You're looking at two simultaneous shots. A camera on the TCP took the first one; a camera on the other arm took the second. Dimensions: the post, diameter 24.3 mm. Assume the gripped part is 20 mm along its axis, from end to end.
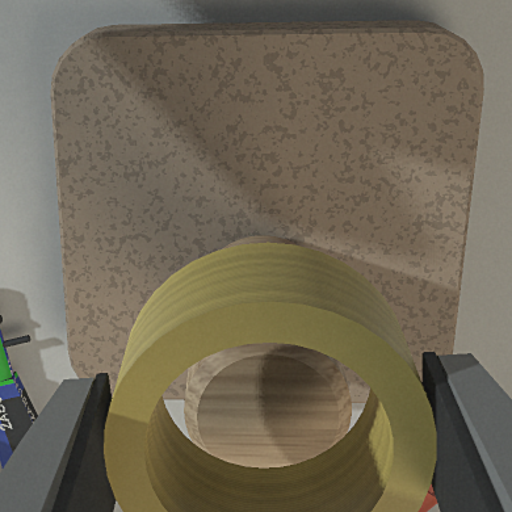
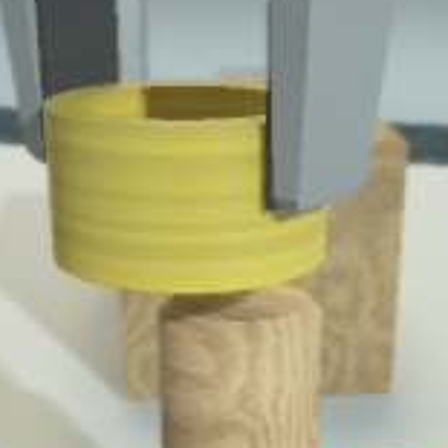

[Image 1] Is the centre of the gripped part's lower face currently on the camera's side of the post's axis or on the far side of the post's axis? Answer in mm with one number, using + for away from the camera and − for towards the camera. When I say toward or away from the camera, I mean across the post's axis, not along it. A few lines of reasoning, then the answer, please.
Image 1: leading end at (264, 377), post at (267, 418)
Image 2: leading end at (188, 254), post at (240, 299)
Let g be the gap along the axis, d the offset away from image 1's camera, and s the offset to the right in image 1
s ≈ -0.2 mm
In image 1 it looks -5.4 mm out along the axis: 0.48 g + 0.88 d = -5.4
In image 2 it looks 6.1 mm out along the axis: 0.95 g + 0.23 d + 0.19 s = 6.1
Solving: g = 9.2 mm, d = -11.1 mm
=> -11.1
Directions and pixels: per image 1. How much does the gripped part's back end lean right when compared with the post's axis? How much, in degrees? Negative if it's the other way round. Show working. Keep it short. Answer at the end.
Leading end at (264, 377)
20 mm back along its center line: (267, 455)
If it were straight, that would be at (268, 455)
The difference has a component of 0.5 px left
At about 9.03 px/mm, that's 0.5 / 9.03 = 0.1 mm
Its back end leans asin(0.1 / 20) = 0° that way
=> 0
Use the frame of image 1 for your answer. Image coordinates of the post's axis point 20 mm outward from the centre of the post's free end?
(271, 495)
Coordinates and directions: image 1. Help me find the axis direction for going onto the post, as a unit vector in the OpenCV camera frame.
[0.08, -0.42, 0.90]
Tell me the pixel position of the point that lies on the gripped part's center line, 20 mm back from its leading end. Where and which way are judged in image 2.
(186, 101)
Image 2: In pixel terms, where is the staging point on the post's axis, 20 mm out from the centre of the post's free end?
(240, 159)
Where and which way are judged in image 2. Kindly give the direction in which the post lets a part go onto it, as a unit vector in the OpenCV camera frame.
[0.00, 0.88, 0.47]
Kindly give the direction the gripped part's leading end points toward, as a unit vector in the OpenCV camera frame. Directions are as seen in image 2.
[0.00, 0.88, 0.48]
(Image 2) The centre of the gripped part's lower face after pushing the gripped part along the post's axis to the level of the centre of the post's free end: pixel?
(189, 317)
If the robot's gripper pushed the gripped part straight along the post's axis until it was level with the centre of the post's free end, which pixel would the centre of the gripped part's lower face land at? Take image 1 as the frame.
(263, 348)
